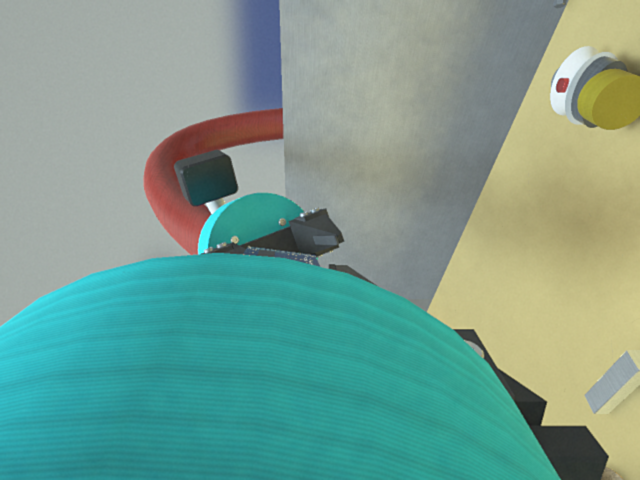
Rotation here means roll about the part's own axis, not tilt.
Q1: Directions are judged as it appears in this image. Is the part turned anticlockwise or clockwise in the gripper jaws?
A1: clockwise
